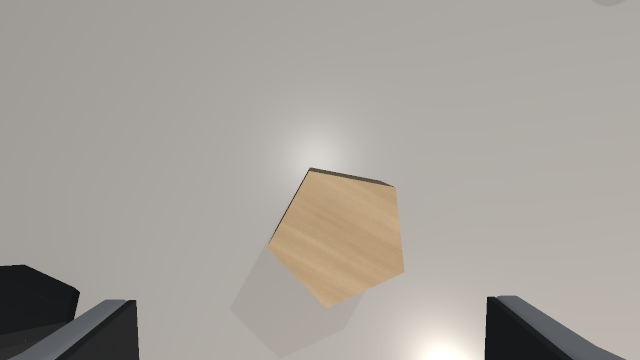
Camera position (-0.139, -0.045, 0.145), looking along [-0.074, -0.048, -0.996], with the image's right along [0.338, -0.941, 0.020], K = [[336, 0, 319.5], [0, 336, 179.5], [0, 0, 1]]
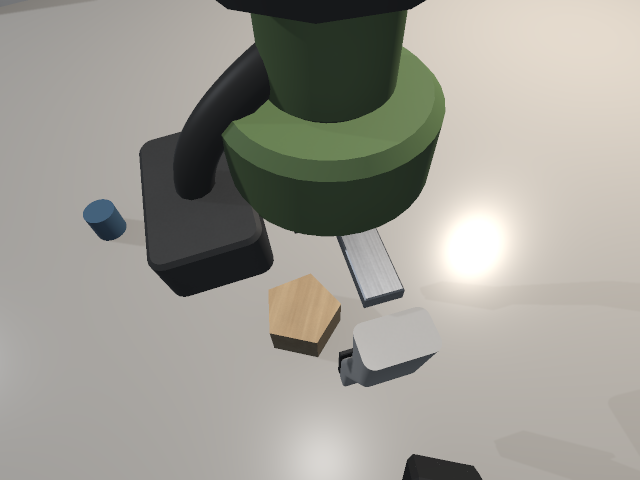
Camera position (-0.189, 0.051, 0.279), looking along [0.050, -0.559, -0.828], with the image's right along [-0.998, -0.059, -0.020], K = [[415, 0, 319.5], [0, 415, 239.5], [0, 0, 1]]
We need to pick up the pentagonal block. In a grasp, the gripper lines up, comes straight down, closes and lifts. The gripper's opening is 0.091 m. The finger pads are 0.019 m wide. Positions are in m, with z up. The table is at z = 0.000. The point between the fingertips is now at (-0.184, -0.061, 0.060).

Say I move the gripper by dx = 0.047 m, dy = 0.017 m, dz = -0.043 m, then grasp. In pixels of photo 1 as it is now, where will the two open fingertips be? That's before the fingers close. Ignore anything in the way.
(192, 145) and (432, 145)

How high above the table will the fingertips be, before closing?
0.017 m

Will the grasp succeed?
No

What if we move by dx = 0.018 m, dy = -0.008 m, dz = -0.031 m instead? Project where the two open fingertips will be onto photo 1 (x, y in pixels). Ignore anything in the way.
(222, 246) and (479, 245)

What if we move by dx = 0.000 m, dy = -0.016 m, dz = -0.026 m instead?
(225, 307) and (489, 304)

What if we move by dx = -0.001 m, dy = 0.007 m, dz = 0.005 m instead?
(101, 340) and (469, 336)

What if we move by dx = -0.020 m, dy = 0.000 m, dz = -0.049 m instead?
(186, 313) and (406, 311)

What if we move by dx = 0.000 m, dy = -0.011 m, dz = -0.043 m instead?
(223, 282) and (454, 280)
